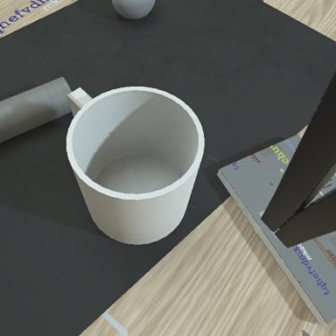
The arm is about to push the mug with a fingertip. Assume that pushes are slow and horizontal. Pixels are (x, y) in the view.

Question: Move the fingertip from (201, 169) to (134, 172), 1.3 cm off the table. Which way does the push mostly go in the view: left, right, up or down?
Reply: left

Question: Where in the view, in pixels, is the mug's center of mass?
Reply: (131, 170)

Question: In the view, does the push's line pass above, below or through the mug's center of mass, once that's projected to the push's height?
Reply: Above it

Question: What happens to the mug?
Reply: It slides, and turns counterclockwise by about 20° (seen from above).
